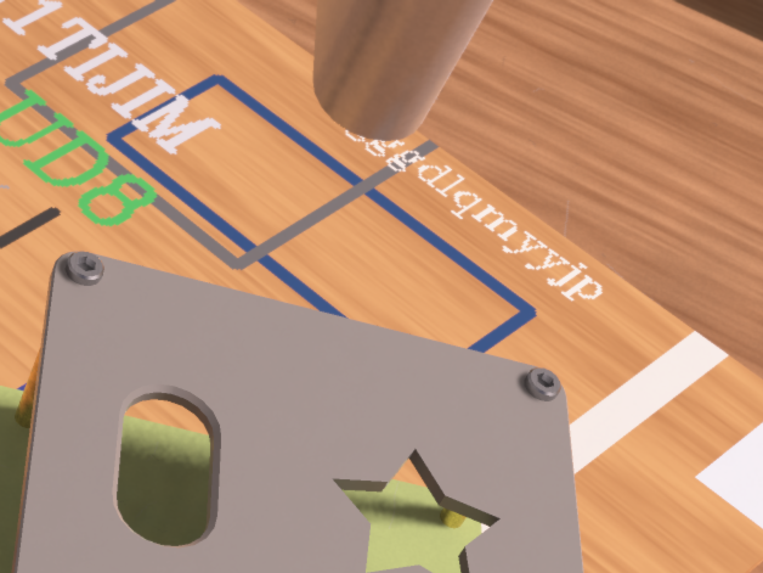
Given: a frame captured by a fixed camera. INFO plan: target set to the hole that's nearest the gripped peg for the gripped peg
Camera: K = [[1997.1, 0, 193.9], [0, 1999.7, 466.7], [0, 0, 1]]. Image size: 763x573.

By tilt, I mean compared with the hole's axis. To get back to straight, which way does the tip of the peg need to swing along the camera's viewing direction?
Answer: Toward the camera
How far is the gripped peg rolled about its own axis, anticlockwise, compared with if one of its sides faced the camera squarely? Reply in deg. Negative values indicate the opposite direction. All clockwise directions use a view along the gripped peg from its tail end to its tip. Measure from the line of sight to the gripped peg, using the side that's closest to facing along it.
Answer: +18
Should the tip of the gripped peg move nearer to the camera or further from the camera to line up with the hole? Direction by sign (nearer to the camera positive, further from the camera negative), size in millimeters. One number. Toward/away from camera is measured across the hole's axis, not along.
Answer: +1.3
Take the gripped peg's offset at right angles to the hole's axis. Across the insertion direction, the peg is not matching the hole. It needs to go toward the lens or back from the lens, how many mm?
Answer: Toward the lens, 1.3 mm.
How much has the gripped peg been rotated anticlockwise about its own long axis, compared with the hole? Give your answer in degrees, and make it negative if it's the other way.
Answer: 0
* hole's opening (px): [168, 463]
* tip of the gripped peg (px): [368, 53]
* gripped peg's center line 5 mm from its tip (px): [382, 27]
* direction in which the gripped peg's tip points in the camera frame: [-0.29, 0.51, 0.81]
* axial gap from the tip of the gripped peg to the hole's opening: 91.2 mm
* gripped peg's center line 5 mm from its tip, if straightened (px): [382, 24]
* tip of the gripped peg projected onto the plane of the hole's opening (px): [172, 458]
